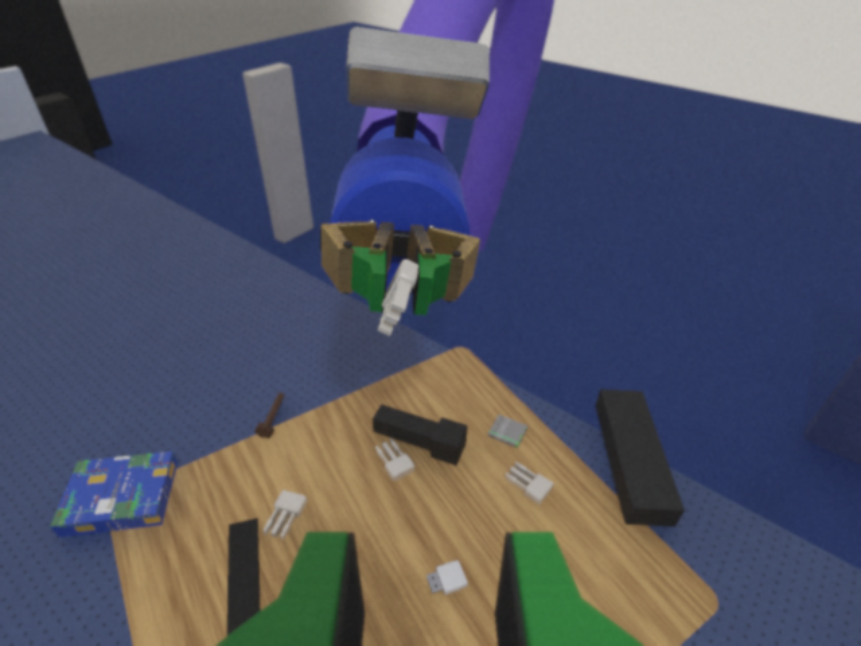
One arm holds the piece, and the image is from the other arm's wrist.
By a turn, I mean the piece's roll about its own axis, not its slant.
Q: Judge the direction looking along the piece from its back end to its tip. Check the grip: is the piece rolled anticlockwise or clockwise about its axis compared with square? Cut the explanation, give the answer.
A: anticlockwise
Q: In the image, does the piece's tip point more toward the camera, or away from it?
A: toward
